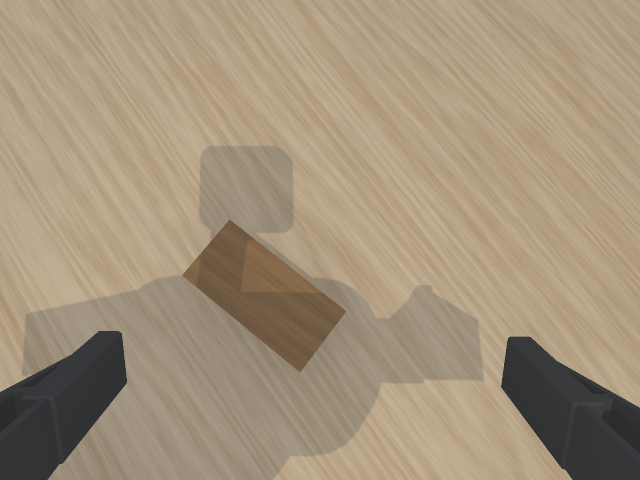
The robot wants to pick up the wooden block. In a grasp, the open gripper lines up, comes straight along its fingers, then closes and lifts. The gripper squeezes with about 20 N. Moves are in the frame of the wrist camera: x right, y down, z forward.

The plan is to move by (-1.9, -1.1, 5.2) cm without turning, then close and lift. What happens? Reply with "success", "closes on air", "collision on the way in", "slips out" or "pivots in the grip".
success
